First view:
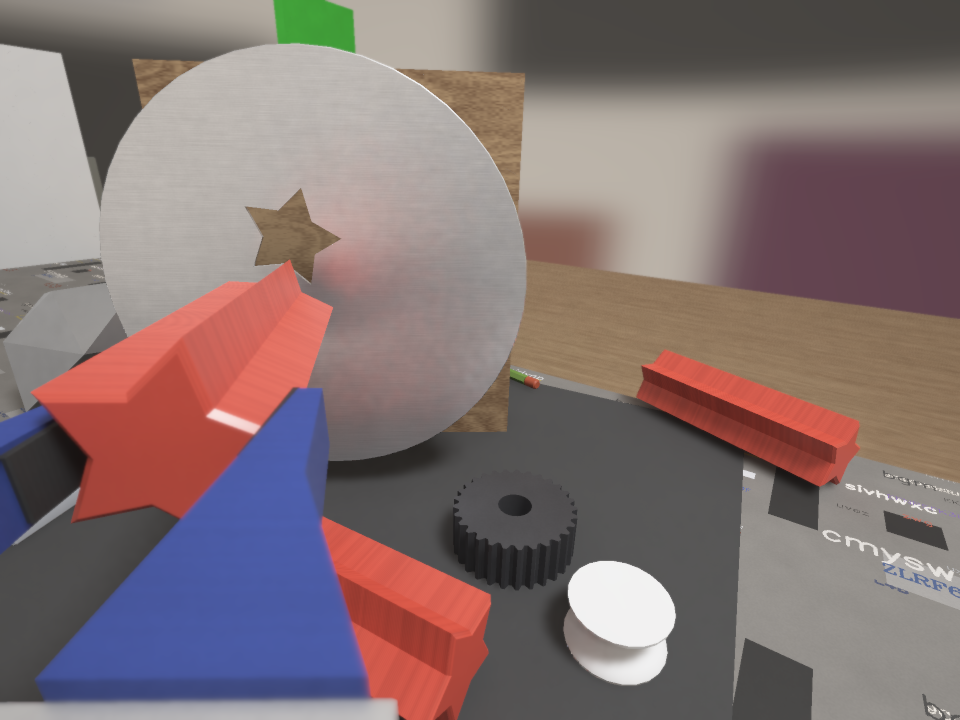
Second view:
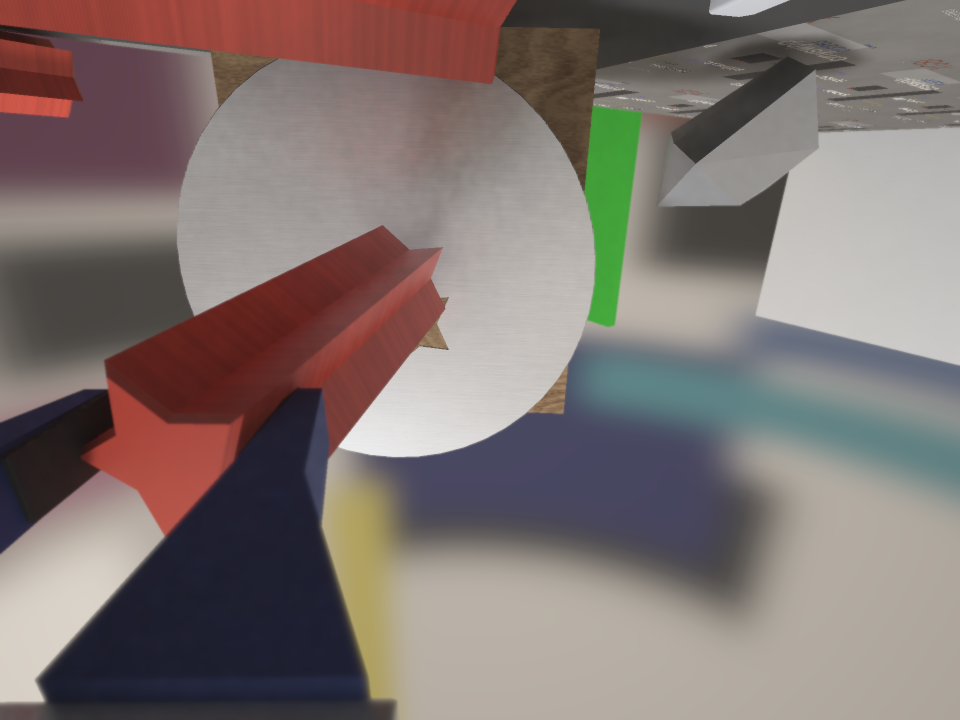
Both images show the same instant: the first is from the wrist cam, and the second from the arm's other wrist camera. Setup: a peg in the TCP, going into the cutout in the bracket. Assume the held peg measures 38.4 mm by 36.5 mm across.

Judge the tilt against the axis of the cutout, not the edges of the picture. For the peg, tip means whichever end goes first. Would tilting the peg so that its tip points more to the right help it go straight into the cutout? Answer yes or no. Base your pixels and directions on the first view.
yes
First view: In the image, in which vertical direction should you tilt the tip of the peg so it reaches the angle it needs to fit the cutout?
Up
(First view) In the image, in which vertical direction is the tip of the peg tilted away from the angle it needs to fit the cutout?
Down
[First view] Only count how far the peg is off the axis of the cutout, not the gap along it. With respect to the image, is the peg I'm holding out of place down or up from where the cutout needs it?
down
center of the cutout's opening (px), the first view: (290, 237)
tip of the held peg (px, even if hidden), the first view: (279, 309)
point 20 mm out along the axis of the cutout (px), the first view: (274, 245)
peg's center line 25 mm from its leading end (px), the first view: (267, 323)
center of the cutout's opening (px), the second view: (411, 322)
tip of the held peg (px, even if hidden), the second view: (403, 276)
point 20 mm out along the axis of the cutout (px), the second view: (403, 337)
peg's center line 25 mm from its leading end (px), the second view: (379, 296)
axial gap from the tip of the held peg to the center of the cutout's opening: 19.7 mm
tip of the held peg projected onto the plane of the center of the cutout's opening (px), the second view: (412, 266)
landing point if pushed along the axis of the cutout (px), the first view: (294, 296)
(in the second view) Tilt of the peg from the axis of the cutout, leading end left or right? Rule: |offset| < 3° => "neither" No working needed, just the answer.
right
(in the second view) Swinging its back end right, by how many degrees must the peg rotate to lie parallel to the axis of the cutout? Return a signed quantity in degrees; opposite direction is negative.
9
